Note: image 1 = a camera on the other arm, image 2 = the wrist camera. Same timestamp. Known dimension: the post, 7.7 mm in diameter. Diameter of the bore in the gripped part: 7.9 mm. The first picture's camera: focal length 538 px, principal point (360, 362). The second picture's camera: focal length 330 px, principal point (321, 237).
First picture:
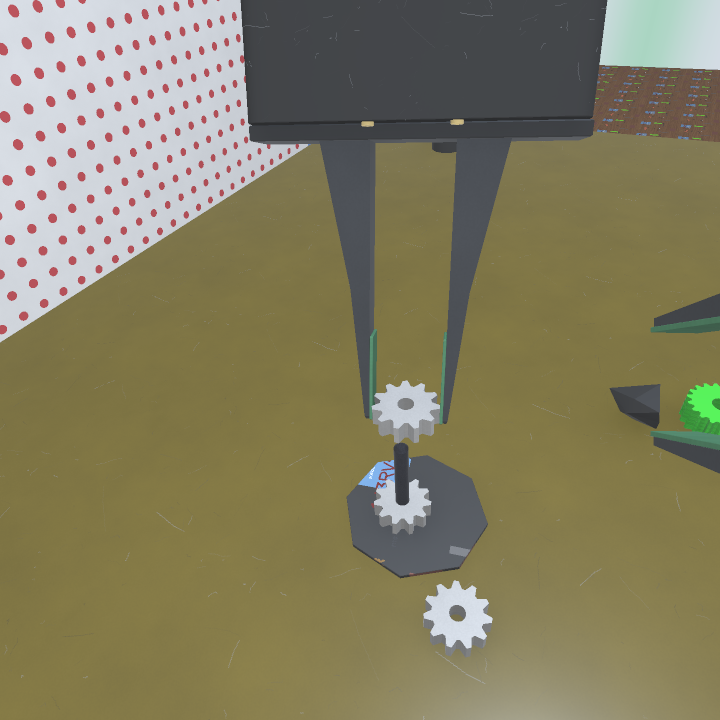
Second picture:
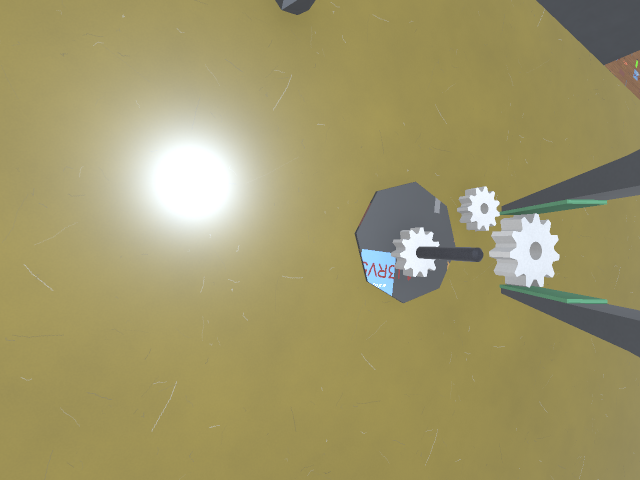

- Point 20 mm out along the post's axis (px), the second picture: (517, 256)
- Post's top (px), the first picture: (400, 446)
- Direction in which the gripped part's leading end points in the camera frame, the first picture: [0.07, 0.76, 0.65]
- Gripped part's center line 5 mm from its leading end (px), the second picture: (524, 250)
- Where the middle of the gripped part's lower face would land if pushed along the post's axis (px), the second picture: (479, 249)
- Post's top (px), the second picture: (480, 254)
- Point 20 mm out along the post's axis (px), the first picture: (400, 418)
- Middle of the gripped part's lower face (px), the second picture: (514, 250)
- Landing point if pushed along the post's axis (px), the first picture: (406, 444)
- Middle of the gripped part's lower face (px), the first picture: (406, 418)

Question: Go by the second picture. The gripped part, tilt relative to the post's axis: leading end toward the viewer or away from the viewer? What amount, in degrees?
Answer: 0.0°
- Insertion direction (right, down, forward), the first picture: [0.07, 0.76, 0.65]
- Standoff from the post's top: 19.4 mm
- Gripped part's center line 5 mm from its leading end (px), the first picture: (405, 411)

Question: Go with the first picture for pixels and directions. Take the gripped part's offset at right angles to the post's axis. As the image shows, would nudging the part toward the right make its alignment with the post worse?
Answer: Yes

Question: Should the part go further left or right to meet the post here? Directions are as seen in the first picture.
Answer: left
